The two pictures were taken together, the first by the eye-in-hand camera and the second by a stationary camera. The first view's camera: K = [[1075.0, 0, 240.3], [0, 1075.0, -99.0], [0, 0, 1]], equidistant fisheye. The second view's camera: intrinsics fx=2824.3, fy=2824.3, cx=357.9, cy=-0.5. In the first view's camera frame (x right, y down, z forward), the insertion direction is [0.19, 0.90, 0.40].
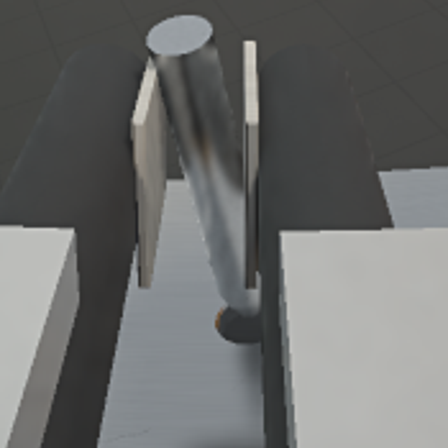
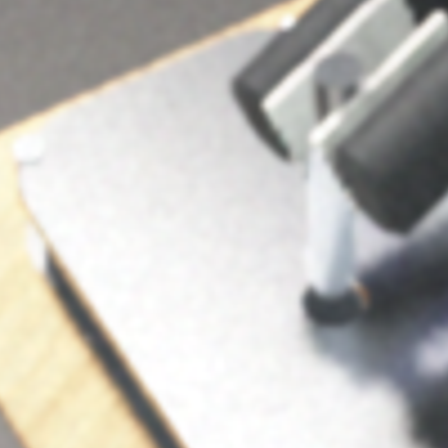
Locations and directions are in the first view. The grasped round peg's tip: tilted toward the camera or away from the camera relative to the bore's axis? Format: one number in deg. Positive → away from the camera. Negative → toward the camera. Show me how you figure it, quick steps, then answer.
If it were straight, the grasped round peg would be seen about 46° from end-on
It's seen about 41° from end-on
Its top leans 46 - 41 = 5° toward the camera, so its tip points away from the camera
=> 5
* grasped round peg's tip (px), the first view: (250,304)
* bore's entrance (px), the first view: (250,318)
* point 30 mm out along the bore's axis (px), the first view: (205,151)
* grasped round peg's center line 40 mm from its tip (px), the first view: (191,81)
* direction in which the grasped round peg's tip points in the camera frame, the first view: [0.17, 0.86, 0.47]
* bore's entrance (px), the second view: (333,301)
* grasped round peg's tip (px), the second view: (331,288)
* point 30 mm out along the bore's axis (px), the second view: (326,176)
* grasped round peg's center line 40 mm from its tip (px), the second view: (336,102)
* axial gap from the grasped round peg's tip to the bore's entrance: 2.8 mm
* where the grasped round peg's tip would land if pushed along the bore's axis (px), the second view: (331,299)
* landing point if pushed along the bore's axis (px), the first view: (253,318)
